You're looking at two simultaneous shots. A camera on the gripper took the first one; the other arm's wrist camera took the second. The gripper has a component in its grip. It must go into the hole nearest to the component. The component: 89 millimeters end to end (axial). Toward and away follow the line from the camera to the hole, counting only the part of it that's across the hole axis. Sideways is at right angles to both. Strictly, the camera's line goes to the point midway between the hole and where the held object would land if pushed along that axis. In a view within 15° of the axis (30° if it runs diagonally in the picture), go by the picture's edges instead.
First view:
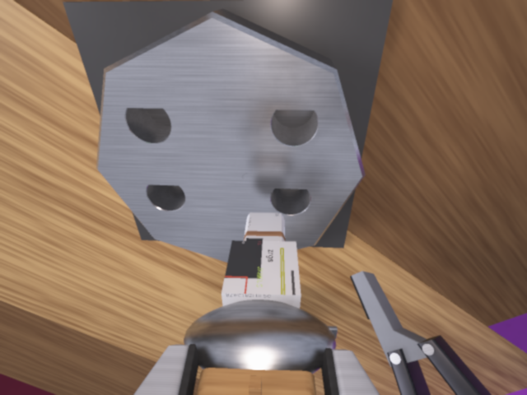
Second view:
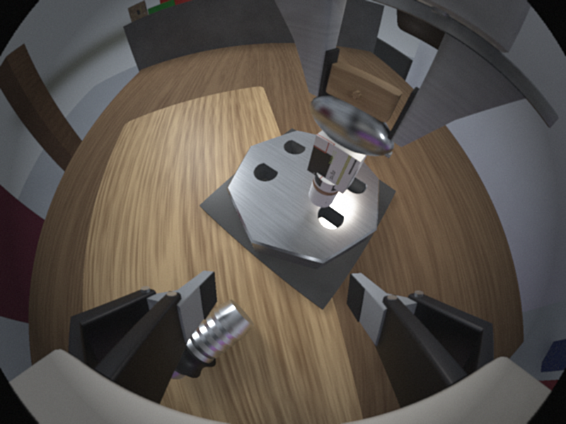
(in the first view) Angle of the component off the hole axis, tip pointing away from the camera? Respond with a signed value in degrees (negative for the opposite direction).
4
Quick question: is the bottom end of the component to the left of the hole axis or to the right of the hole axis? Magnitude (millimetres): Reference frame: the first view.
Left, 12.2 mm
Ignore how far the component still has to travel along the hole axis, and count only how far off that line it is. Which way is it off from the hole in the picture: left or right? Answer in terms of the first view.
Left
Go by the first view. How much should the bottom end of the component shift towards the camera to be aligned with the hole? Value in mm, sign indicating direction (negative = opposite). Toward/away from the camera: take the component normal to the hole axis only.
1.7
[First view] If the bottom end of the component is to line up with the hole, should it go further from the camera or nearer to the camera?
Nearer
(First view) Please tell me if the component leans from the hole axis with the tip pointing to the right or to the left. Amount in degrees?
Left, 2 degrees
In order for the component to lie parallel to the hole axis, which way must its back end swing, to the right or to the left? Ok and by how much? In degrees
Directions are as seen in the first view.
Left, 2 degrees
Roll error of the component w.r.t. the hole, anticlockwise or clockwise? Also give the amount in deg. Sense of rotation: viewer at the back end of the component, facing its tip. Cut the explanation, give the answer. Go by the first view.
0 degrees
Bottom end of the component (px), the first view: (265, 221)
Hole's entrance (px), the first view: (290, 199)
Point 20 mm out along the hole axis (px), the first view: (290, 223)
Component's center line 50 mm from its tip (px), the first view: (261, 304)
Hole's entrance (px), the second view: (331, 216)
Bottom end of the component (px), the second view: (321, 196)
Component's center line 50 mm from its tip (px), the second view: (342, 143)
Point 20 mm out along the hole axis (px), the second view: (337, 202)
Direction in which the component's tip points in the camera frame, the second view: [-0.08, 0.50, 0.86]
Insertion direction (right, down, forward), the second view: [-0.01, 0.47, 0.88]
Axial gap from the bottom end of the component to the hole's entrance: 17.0 mm
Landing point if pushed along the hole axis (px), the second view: (317, 208)
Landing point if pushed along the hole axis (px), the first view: (267, 201)
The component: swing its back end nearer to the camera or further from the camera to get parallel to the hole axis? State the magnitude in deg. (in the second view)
Nearer, 4 degrees
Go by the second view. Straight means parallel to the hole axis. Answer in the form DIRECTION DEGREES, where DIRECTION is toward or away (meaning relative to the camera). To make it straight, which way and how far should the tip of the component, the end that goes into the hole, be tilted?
away 4
